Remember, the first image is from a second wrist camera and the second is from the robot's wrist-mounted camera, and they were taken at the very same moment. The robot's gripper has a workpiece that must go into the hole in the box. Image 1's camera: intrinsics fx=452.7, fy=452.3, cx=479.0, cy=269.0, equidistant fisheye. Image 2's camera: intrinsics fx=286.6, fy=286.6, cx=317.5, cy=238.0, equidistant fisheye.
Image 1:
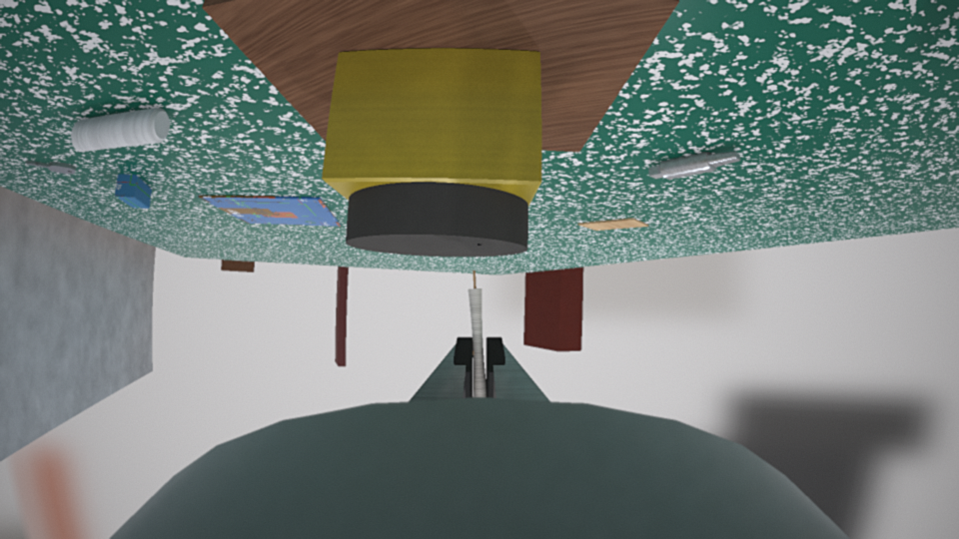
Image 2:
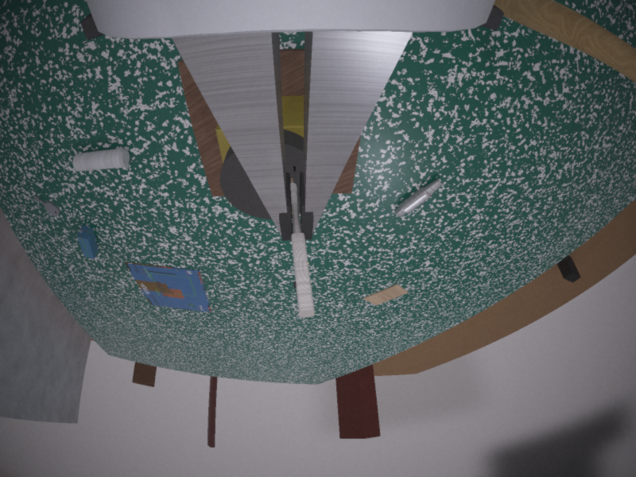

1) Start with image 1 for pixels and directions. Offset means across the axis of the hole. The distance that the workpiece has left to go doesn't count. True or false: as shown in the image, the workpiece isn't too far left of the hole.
False
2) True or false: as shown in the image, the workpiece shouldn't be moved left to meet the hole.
True
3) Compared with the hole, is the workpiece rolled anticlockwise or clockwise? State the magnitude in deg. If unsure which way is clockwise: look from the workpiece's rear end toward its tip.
Hard to tell from this view: somewhere between 17° clockwise and 21° anticlockwise. I'd look again from closer, or from another side.
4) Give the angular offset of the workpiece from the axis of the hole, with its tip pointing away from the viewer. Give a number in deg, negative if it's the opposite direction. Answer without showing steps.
1
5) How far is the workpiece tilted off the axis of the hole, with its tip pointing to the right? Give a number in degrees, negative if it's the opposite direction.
-5
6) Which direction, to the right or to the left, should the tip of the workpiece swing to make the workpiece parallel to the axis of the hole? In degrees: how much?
right, 5°
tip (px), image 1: (474, 270)
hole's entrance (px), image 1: (479, 244)
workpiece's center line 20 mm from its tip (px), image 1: (477, 328)
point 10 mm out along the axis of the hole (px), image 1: (478, 273)
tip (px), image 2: (291, 180)
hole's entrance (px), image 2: (294, 168)
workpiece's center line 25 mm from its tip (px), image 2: (294, 209)
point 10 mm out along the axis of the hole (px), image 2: (294, 179)
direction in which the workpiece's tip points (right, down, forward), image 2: [-0.13, -0.78, 0.61]
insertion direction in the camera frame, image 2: [-0.05, -0.79, 0.60]
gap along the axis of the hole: 8.9 mm
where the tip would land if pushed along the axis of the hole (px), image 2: (292, 170)
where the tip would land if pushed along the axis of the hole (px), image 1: (474, 245)
